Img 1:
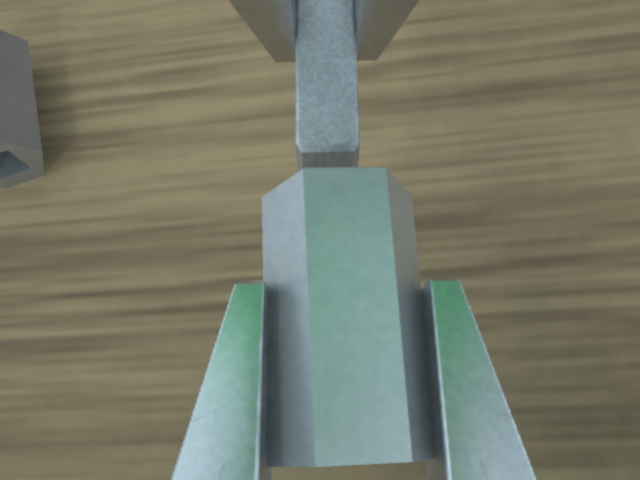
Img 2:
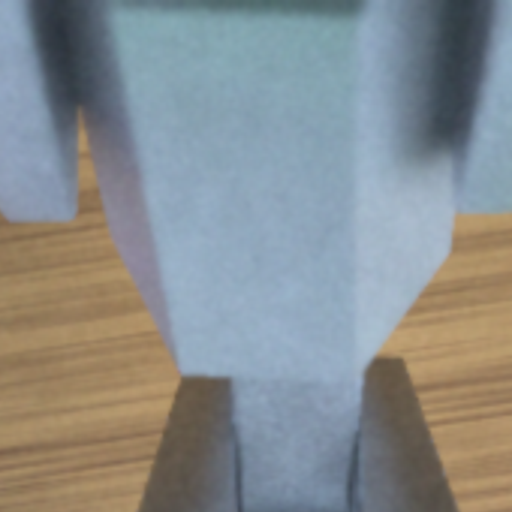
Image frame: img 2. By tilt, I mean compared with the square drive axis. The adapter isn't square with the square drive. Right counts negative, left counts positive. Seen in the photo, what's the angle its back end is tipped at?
2°
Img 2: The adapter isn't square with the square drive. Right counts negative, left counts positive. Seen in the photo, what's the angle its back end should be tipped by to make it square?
-2°
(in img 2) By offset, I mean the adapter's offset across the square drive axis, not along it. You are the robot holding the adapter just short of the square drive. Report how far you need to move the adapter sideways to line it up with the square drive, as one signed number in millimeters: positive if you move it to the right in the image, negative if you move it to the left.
+1.2 mm
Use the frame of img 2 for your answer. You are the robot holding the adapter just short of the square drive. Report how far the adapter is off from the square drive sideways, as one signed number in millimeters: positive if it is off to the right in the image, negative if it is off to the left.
-1.2 mm
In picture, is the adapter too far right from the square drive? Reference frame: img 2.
No
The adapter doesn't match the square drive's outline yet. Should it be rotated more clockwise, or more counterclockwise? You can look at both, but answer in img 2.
It should be rotated more clockwise.
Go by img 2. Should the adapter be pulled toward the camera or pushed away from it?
pushed
